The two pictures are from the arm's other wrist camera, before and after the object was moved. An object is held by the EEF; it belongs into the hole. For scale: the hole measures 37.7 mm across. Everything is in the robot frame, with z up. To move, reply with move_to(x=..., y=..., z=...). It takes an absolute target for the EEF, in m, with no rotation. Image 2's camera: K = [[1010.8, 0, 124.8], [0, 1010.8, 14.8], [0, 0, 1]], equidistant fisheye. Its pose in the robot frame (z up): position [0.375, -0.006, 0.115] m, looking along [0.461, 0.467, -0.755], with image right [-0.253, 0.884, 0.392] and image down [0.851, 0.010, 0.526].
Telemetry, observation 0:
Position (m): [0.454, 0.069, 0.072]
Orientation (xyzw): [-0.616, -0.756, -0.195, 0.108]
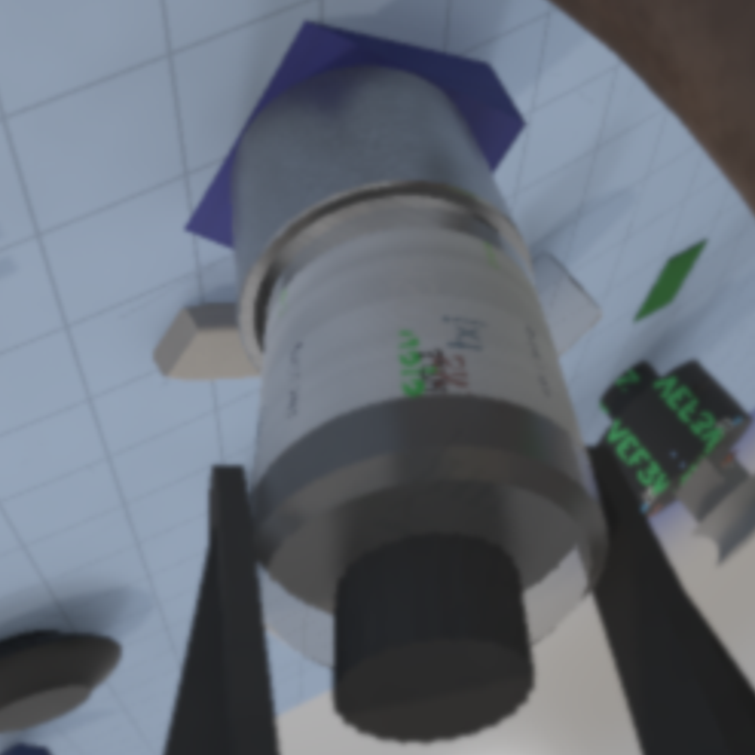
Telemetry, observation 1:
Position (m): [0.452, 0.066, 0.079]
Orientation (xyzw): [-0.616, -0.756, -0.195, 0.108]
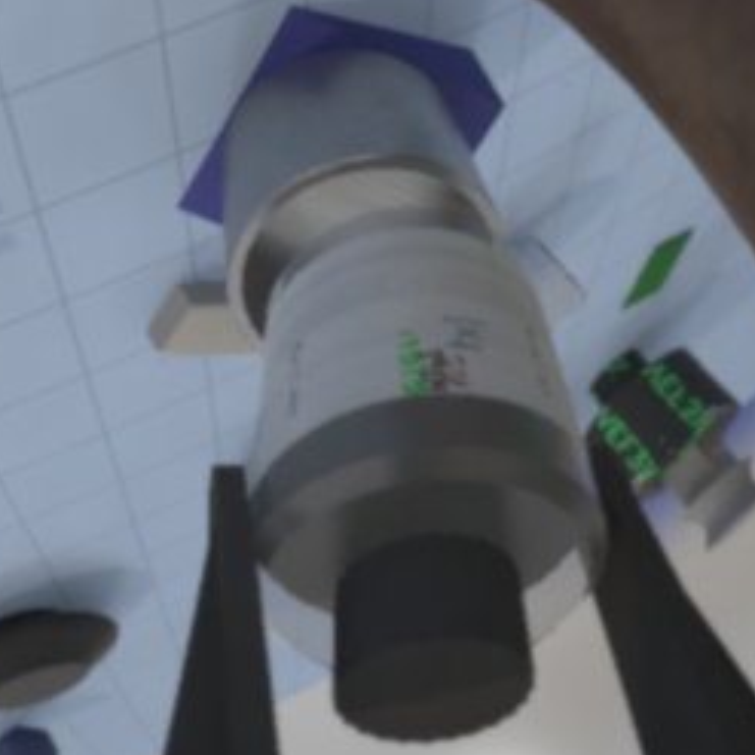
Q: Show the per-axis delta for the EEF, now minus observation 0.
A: [-0.002, -0.003, 0.007]
